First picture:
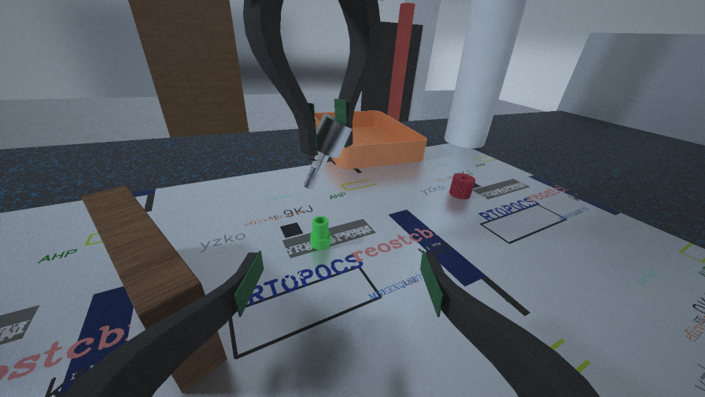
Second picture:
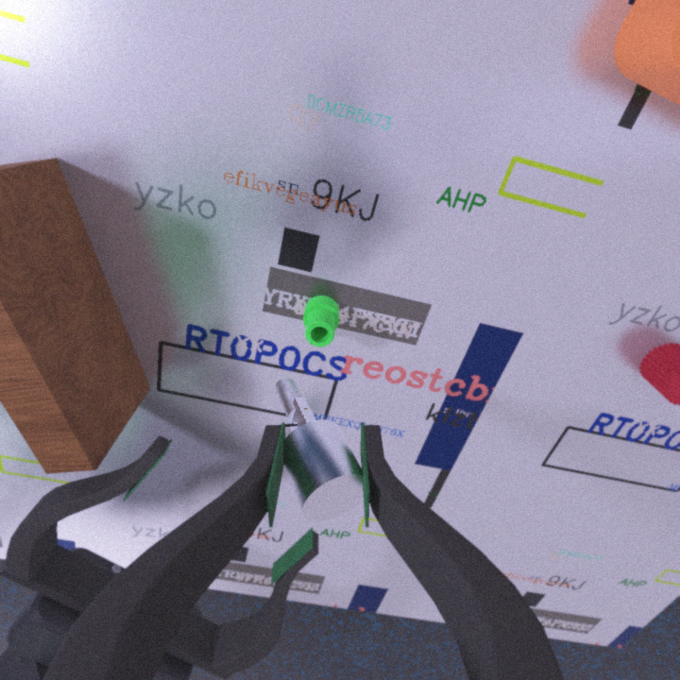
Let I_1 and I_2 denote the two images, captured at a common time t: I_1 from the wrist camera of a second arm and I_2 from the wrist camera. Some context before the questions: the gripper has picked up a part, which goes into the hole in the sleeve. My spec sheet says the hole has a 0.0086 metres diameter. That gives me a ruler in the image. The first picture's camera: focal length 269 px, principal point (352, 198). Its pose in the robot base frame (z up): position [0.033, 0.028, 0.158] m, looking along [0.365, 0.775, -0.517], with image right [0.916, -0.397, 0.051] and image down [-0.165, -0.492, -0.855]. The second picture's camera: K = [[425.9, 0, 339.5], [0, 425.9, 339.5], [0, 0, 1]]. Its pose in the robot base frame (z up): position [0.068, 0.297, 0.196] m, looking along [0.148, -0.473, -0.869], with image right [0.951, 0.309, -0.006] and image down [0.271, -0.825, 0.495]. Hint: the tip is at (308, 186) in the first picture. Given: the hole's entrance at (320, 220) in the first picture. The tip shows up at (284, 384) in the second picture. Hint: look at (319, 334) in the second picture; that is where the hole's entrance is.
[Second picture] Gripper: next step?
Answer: Swing the part's rear end 25° left and 5° towards the camera, pivoting on its tip. Move the part 11.5 mm right and 3.9 mm towards the camera. Then guide it straight in.
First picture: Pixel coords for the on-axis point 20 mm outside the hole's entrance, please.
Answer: (320, 200)
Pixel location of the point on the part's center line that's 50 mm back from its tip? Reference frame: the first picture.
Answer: (336, 124)
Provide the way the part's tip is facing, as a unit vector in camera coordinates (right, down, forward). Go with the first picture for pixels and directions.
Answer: [-0.44, 0.84, 0.33]
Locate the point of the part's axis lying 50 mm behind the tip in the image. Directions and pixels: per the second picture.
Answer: (333, 492)
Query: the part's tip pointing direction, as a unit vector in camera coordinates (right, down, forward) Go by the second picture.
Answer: [-0.39, -0.58, 0.72]
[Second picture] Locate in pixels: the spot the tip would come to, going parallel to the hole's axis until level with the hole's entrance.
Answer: (293, 338)
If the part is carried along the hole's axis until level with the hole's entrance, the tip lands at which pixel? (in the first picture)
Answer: (309, 226)
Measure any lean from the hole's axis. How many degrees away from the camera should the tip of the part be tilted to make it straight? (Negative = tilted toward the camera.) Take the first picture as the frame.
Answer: 6°
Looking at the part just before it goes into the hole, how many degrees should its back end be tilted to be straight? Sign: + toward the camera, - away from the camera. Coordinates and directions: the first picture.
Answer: +6°
